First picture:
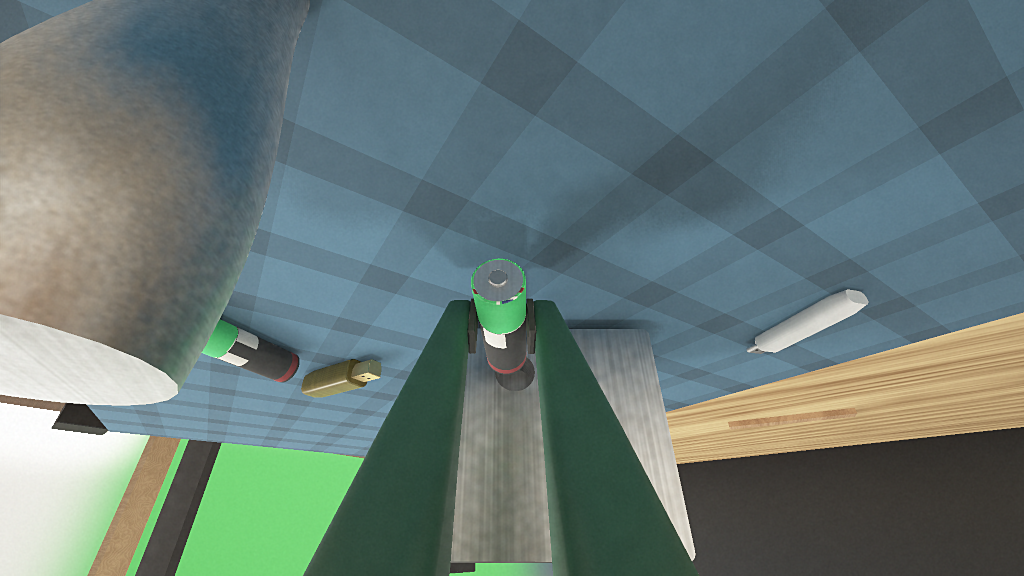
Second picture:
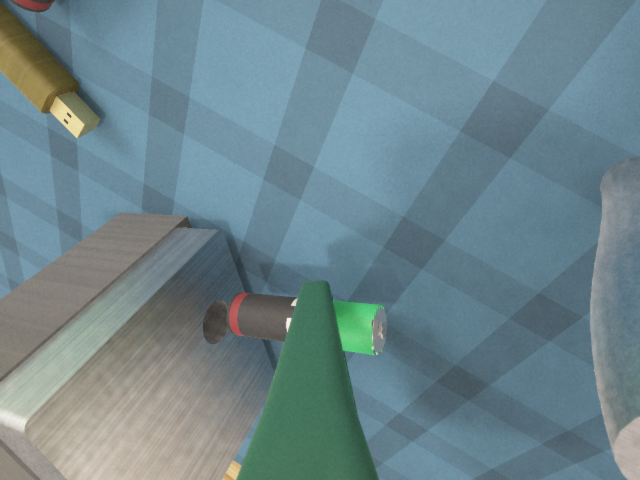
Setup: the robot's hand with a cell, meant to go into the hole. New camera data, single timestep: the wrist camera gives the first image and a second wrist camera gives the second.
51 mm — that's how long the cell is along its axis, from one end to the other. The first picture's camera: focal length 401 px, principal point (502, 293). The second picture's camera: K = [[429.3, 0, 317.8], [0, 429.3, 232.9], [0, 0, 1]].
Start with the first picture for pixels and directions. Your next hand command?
Swing the cell's tail end 3 deg right, pivoting on its tip. Move the cell 0.003 m right and 0.002 m closer to the camera. Then slide it straight in.
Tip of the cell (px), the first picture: (506, 356)
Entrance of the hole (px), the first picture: (514, 371)
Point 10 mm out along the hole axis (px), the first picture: (515, 361)
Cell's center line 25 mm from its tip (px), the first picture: (503, 324)
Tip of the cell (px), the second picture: (238, 313)
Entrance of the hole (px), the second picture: (217, 322)
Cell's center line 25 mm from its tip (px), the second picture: (303, 321)
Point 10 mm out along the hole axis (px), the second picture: (241, 326)
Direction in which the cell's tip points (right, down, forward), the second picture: [-0.90, -0.01, 0.44]
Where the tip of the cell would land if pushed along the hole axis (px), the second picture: (218, 310)
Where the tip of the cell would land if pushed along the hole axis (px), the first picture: (506, 365)
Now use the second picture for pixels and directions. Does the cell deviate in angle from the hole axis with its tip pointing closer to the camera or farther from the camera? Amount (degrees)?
2 deg farther
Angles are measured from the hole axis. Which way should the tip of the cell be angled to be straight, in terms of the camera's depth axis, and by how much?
Toward the camera, 2°
